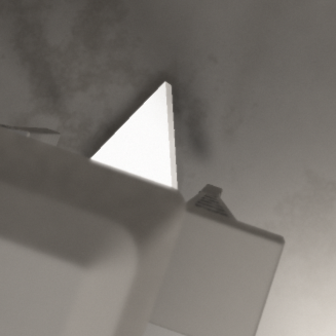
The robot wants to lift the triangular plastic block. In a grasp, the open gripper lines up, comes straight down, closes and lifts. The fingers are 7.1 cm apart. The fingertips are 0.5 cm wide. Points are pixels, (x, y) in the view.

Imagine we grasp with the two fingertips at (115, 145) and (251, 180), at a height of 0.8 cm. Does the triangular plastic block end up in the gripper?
No.
